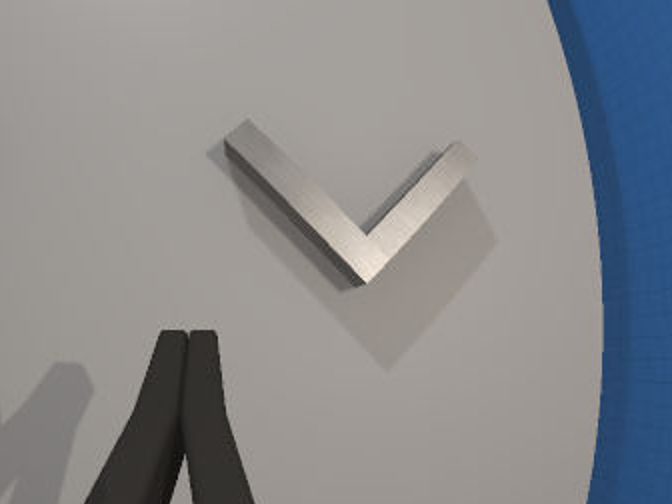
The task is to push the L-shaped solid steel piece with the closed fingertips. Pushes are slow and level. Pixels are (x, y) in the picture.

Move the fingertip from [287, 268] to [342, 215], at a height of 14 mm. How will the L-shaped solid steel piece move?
It slides along with almost no turn.
